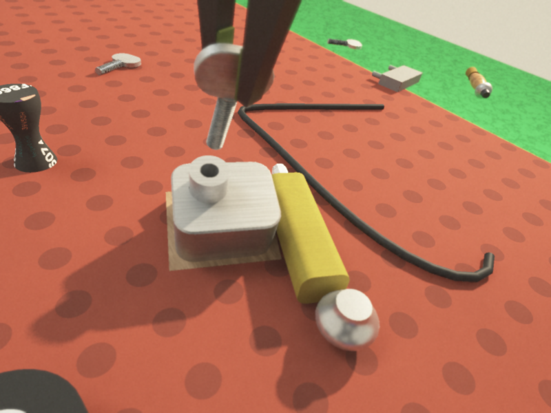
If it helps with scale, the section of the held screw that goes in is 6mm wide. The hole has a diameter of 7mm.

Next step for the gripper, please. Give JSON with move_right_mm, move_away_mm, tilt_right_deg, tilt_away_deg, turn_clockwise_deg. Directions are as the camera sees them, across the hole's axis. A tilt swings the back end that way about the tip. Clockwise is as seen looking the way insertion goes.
{"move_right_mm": -1.1, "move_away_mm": -1.1, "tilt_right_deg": -8, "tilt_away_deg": 2, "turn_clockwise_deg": 0}
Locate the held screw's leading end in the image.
(214,143)
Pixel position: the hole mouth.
(209,170)
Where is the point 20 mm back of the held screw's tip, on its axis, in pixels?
(227,100)
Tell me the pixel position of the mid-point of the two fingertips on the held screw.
(231,89)
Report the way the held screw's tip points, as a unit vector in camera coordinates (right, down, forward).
[-0.33, 0.53, 0.78]
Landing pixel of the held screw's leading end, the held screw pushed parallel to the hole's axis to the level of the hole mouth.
(212,168)
